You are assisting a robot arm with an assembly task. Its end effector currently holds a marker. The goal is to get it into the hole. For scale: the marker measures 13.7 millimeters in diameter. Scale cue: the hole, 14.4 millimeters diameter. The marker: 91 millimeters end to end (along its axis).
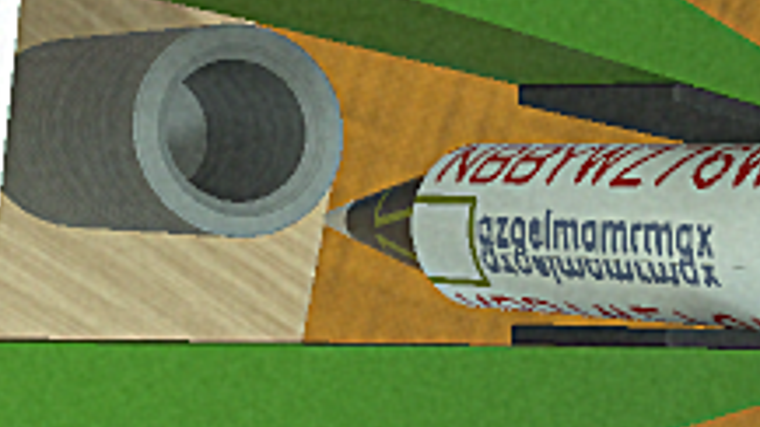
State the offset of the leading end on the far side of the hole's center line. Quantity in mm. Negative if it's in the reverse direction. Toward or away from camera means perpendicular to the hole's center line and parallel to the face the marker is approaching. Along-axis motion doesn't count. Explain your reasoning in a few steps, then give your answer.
Leading end at (330, 218), hole at (244, 130)
Gap along the axis ≈ 22.2 mm
Pushed straight in, it lands at (216, 213)
Its miss has a component of 29.3 px towards the camera
Scale that way ≈ 9.93 px/mm
Offset = 29.3 / 9.93 = 3.0 mm
=> -3.0
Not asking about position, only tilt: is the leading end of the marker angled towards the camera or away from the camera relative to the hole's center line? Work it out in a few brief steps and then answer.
Leading end at (330, 218)
50 mm back along its center line: (697, 234)
If it were straight, that would be at (670, 233)
The difference has a component of 27.2 px away from the camera
At about 10.77 px/mm, that's 27.2 / 10.77 = 2.5 mm
Its back end leans asin(2.5 / 50) = 3° that way, so its leading end points towards the camera
=> Towards
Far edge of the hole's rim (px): (313, 132)
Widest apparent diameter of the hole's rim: 146 px
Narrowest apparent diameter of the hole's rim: 138 px
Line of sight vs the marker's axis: 31 degrees
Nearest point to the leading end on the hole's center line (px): (359, 128)
